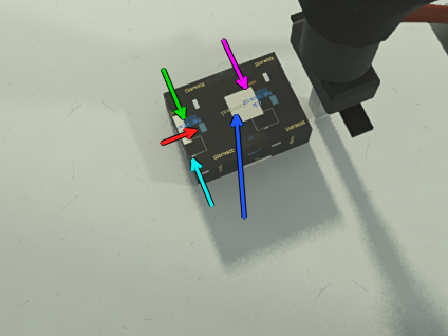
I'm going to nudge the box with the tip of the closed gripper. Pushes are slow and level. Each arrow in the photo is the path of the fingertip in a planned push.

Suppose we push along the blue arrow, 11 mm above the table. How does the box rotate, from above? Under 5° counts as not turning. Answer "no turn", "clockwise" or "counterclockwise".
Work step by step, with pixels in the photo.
The push goes from [244, 216] to [236, 116].
In the photo, it goes mostly up.
The center of mass is at [236, 118].
The push's line passes through the center of mass.
Pushing up, through the center of mass, slides it with almost no turn.
Answer: no turn
